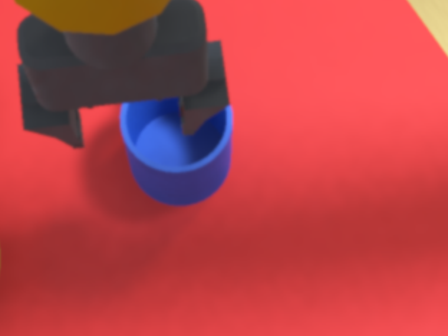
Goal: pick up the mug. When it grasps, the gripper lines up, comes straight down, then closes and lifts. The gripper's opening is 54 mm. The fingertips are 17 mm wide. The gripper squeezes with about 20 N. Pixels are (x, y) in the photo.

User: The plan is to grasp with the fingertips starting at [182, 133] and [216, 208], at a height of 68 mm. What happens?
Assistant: It's held firmly, and lifts cleanly.
